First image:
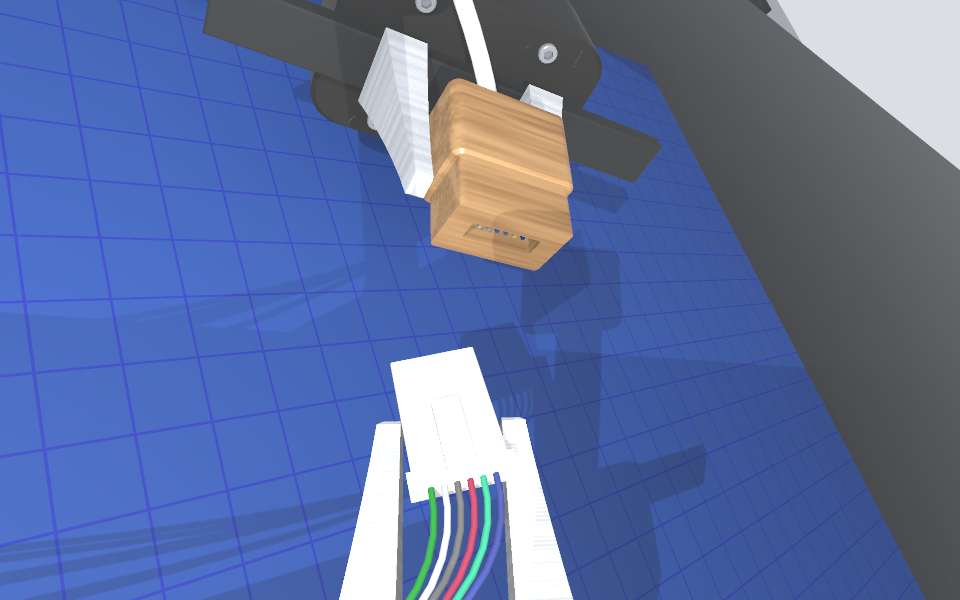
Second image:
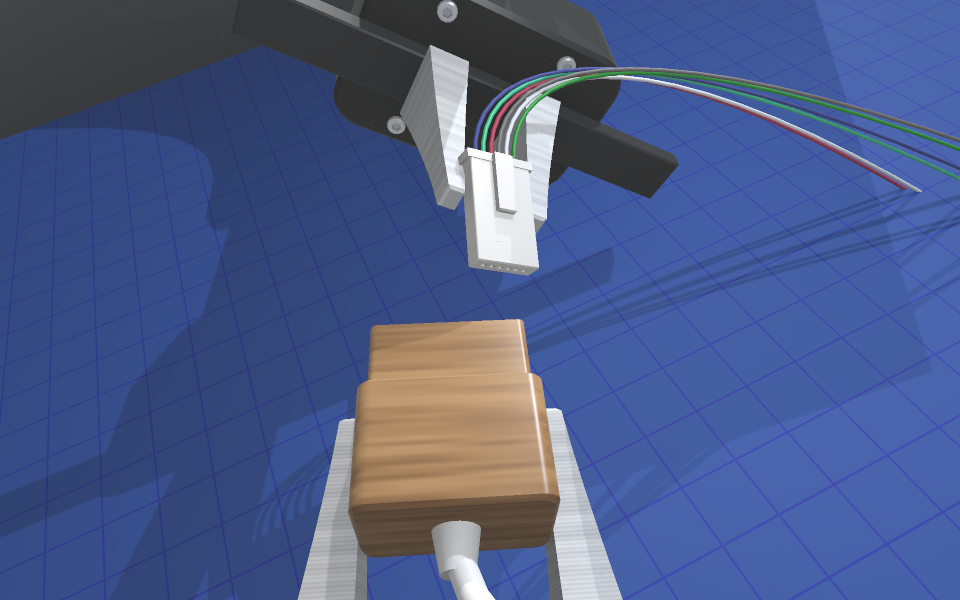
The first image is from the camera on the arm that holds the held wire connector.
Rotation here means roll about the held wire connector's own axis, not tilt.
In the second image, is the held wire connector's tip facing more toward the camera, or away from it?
Toward

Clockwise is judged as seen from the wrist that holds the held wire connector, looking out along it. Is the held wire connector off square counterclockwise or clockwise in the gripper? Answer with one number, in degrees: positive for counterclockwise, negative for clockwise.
3.0

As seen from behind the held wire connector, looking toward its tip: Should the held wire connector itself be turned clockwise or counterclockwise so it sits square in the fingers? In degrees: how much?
Clockwise, 3.0 deg
